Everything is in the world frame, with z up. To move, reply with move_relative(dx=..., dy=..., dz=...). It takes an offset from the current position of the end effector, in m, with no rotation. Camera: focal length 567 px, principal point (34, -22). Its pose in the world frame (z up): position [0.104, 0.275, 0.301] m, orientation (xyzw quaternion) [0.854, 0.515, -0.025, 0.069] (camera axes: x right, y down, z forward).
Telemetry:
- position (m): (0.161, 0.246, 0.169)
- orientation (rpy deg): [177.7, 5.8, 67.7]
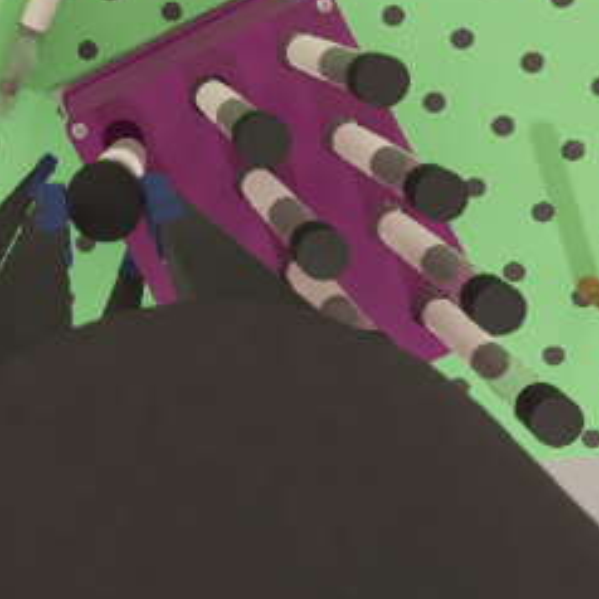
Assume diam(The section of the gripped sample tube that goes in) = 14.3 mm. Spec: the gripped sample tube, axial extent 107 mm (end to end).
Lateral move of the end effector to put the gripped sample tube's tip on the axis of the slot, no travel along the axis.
move_relative(dx=-0.002, dy=0.001, dz=0.000)
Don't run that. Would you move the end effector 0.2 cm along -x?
move_relative(dx=-0.002, dy=0.000, dz=0.000)
